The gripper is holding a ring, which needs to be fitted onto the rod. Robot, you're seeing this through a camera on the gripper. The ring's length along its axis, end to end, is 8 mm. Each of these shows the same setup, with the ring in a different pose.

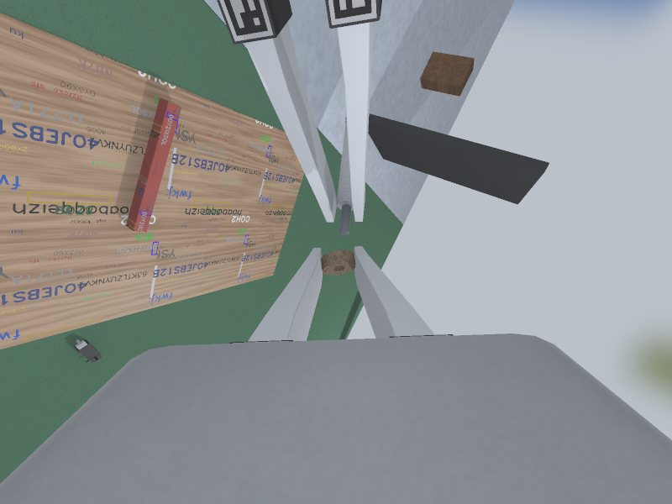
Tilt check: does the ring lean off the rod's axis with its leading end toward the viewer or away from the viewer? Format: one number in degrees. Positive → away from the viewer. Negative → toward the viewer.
1
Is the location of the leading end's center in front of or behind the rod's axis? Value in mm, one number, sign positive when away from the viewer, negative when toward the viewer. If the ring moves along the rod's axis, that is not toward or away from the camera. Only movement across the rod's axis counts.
-1.1
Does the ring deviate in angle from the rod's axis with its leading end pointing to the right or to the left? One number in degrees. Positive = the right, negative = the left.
-15
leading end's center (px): [337, 257]
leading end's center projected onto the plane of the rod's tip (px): [339, 232]

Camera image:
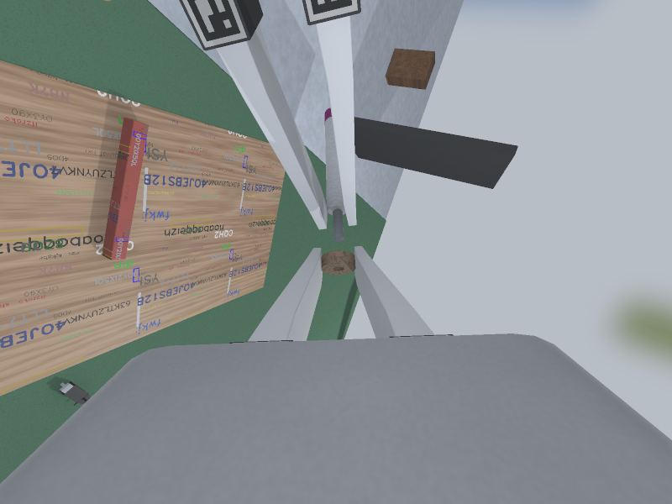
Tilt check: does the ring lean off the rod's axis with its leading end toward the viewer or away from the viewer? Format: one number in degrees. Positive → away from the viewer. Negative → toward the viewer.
0
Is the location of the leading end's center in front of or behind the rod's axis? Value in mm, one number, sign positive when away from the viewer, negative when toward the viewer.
3.6
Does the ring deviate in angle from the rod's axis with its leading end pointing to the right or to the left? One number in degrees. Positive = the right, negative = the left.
0
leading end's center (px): [338, 257]
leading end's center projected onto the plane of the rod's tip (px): [337, 242]

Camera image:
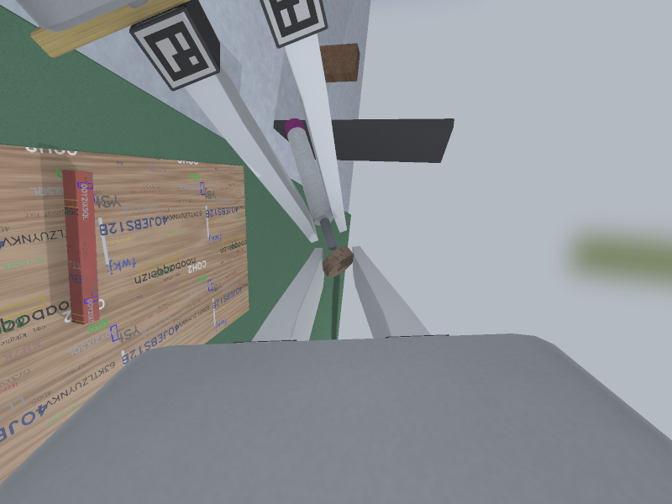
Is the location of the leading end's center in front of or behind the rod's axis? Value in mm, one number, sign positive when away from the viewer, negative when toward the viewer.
1.3
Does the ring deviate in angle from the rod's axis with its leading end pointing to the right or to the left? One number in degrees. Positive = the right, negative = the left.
-20
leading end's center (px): [334, 257]
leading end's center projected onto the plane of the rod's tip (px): [332, 250]

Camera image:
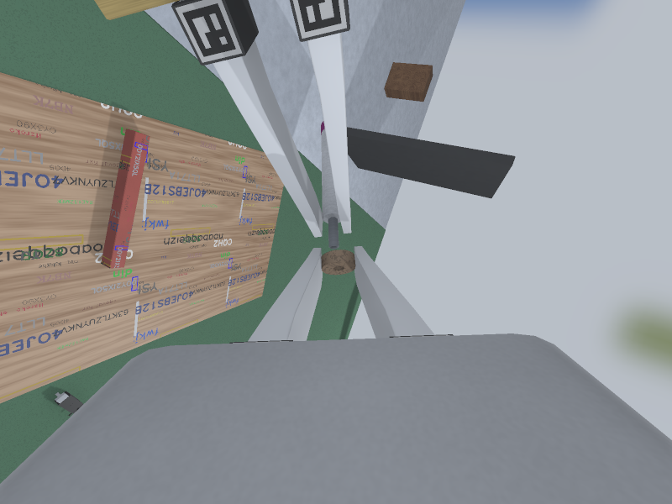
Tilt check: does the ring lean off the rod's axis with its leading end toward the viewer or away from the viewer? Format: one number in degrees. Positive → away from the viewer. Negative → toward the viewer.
0
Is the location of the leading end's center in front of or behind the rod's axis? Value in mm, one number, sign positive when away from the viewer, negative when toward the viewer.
-0.1
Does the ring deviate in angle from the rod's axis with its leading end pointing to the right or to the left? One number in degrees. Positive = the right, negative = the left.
-3
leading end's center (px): [337, 257]
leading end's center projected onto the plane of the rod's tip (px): [337, 247]

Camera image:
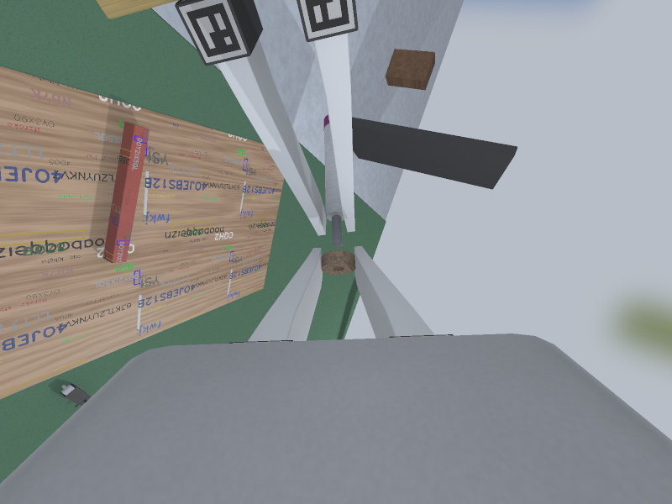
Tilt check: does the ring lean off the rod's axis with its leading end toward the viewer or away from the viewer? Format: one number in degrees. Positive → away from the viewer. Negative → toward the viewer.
0
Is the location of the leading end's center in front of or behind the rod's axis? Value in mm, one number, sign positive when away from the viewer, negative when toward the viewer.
0.0
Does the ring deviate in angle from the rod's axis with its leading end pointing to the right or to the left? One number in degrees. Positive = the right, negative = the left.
0
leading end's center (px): [338, 257]
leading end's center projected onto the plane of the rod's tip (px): [337, 246]

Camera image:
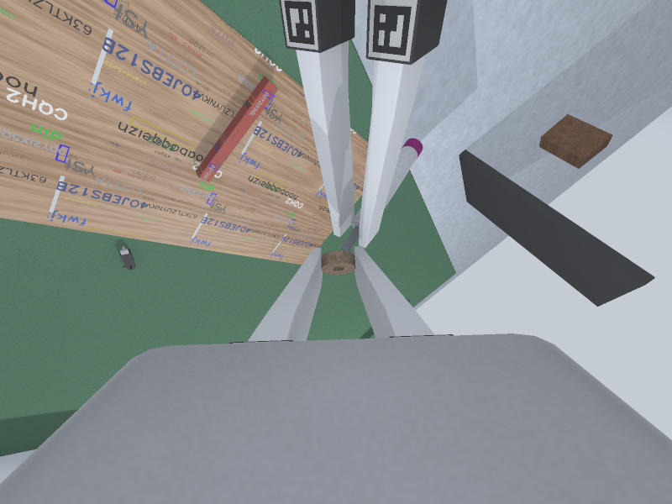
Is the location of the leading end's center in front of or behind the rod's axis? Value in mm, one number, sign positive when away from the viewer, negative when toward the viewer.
-5.6
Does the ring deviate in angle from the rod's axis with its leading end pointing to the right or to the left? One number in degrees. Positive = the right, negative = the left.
-33
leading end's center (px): [338, 257]
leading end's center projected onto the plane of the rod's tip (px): [343, 248]

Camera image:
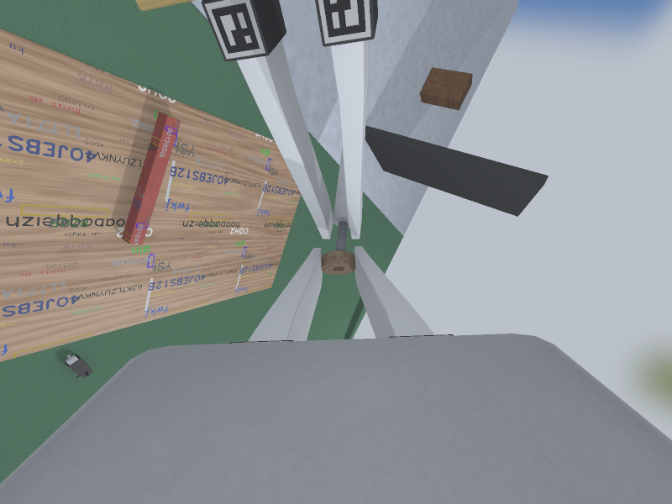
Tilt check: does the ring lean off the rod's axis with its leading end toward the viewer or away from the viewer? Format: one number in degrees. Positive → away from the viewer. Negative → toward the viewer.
-1
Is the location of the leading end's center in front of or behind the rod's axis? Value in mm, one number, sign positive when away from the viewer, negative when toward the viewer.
-0.8
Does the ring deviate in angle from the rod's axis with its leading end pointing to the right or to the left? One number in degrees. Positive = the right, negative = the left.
-8
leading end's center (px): [338, 257]
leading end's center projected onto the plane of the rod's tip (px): [338, 250]

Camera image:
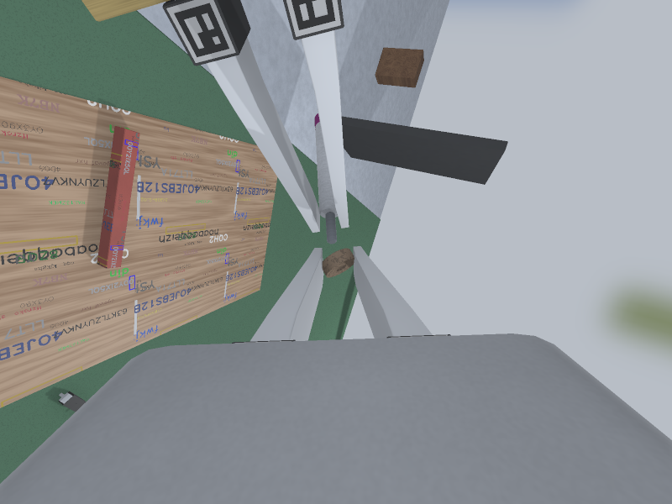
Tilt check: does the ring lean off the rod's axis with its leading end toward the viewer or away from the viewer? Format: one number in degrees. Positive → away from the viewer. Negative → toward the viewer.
-3
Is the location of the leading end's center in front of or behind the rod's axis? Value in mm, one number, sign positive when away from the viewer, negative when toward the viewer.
-0.7
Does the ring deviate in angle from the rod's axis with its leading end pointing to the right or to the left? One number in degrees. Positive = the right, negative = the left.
-25
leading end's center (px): [335, 257]
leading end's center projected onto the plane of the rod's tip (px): [334, 241]
